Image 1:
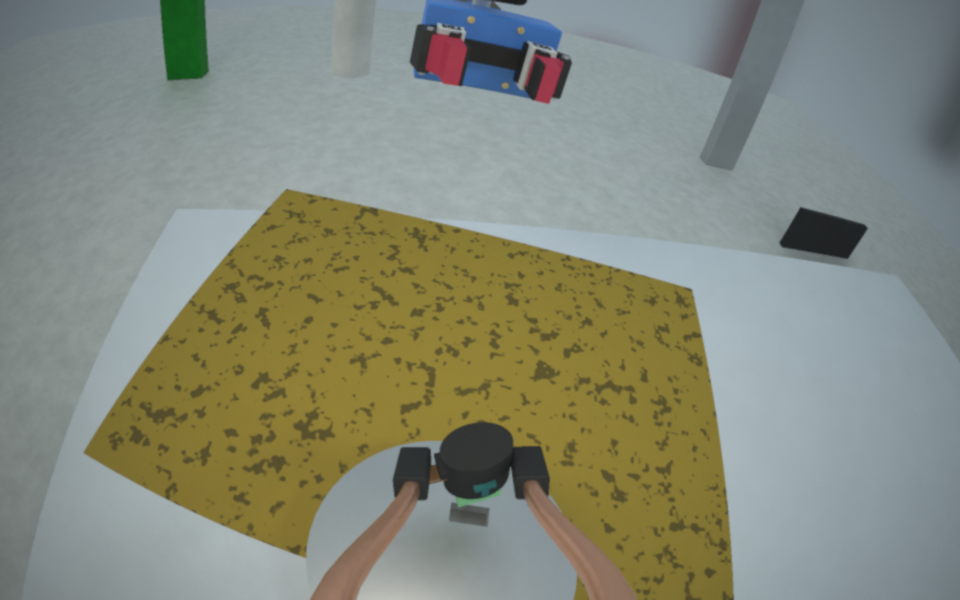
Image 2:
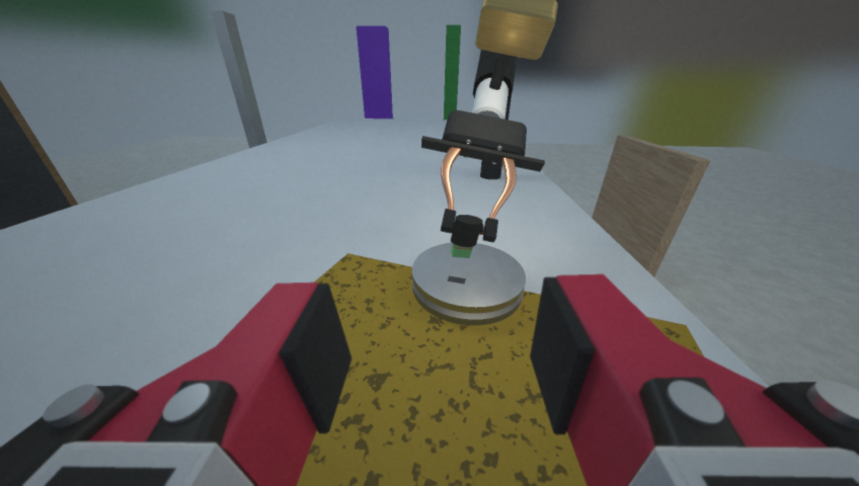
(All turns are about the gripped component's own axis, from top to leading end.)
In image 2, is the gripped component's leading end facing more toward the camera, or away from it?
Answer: Away

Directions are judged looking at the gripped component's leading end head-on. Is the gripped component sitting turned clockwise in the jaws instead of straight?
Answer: Yes
